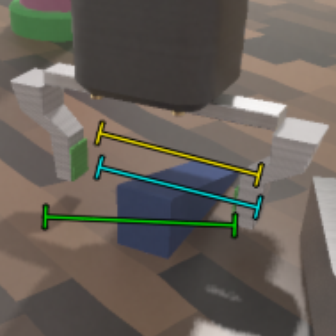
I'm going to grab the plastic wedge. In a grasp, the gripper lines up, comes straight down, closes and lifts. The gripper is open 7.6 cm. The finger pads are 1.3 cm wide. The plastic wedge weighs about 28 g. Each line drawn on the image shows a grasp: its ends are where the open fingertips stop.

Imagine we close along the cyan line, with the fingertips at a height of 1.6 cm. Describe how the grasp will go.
It's held firmly, and lifts cleanly.
